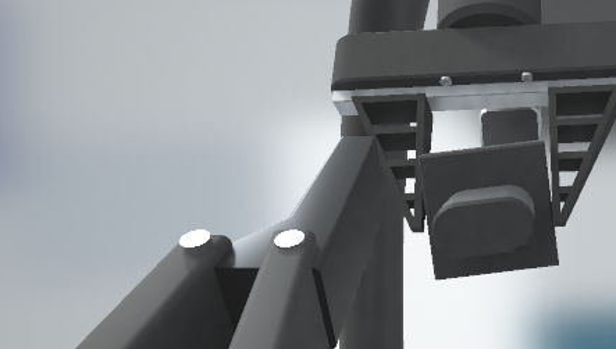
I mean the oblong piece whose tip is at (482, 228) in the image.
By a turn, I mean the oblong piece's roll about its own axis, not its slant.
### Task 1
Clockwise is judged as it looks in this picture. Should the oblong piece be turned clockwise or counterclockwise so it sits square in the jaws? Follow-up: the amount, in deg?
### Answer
Clockwise, 4°
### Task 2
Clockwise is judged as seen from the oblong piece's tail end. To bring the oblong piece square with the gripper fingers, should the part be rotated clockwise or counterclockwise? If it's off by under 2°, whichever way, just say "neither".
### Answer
Counterclockwise
